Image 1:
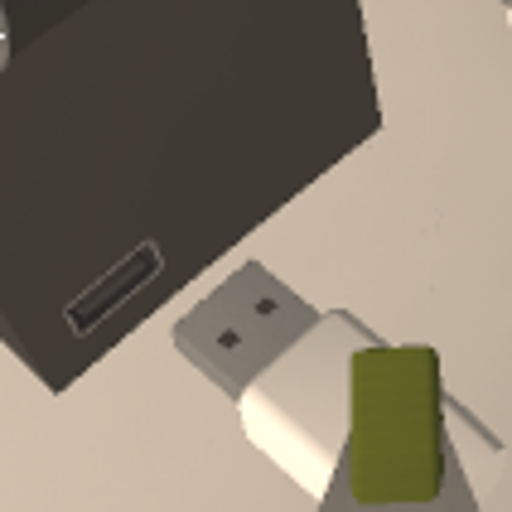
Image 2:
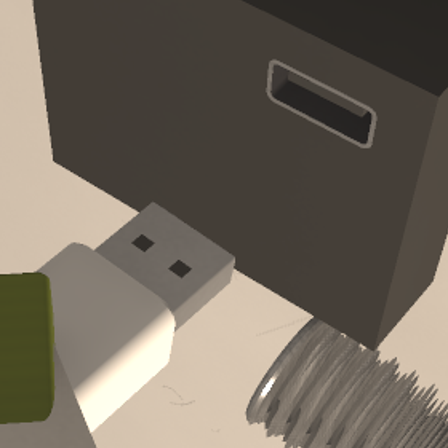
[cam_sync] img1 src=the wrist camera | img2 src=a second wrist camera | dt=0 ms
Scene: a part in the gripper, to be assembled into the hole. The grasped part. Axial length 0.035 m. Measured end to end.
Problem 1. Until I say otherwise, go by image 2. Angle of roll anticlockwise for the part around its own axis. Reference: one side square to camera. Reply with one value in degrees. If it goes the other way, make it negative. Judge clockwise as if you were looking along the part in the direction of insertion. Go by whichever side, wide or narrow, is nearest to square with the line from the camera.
+25

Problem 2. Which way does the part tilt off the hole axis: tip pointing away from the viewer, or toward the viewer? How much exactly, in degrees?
5 degrees away
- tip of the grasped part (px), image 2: [192, 241]

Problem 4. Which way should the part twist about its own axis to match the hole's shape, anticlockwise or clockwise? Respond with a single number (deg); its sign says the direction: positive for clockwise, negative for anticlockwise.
-2

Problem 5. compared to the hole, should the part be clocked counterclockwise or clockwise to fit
counterclockwise
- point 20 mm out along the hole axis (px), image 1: [220, 383]
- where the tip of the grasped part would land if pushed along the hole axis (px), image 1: [117, 221]
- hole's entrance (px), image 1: [114, 288]
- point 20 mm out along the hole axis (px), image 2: [208, 221]
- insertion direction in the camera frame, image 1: [-0.70, -0.61, 0.37]
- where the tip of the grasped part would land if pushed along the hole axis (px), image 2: [284, 144]
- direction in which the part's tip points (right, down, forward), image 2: [0.69, -0.61, 0.40]
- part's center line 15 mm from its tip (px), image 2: [103, 317]
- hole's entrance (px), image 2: [320, 104]
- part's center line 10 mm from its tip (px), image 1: [278, 358]

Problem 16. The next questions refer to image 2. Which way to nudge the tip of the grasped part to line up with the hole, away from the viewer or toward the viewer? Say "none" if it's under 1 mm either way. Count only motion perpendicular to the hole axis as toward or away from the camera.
toward

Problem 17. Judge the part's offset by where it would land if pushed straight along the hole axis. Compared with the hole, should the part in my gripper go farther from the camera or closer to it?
It should go closer to the camera.
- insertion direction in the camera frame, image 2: [0.65, -0.69, 0.31]

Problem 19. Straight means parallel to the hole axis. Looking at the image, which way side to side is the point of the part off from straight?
Right
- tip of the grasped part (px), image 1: [213, 302]
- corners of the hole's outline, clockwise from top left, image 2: [273, 61], [373, 112], [366, 146], [270, 96]
